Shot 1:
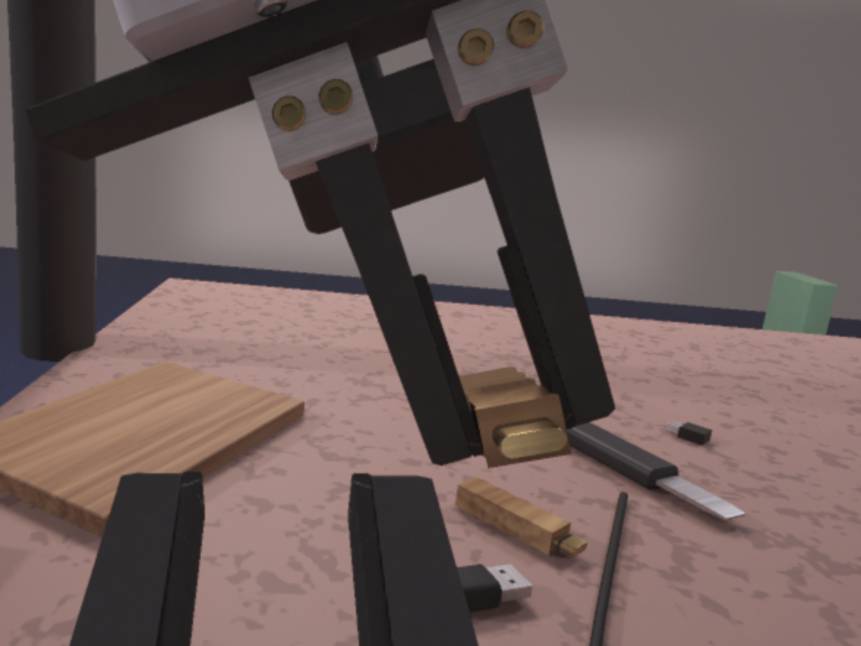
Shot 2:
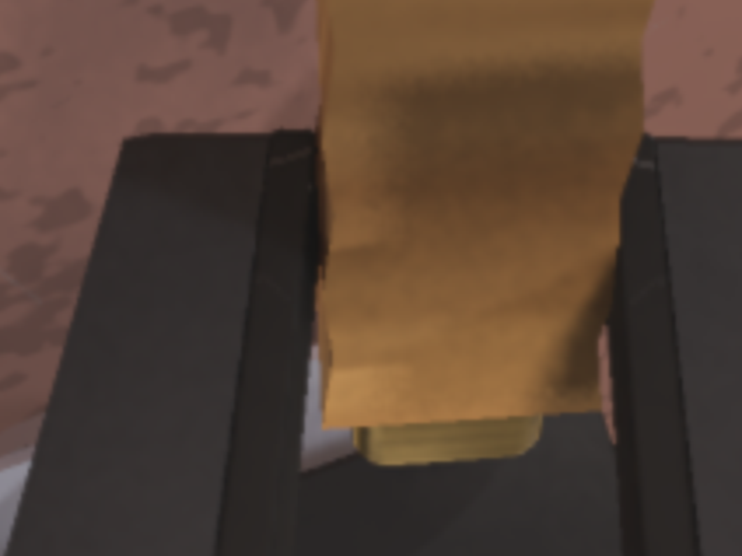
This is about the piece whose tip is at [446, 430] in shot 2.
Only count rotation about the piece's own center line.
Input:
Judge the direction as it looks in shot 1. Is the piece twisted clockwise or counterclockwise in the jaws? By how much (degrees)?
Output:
Clockwise, 6.2 deg

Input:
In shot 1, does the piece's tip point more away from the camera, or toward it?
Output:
Toward

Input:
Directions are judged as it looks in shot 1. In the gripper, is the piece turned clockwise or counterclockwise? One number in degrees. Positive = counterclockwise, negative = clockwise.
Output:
-6.2

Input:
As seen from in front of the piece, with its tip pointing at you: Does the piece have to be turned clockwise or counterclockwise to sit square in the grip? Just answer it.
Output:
Counterclockwise
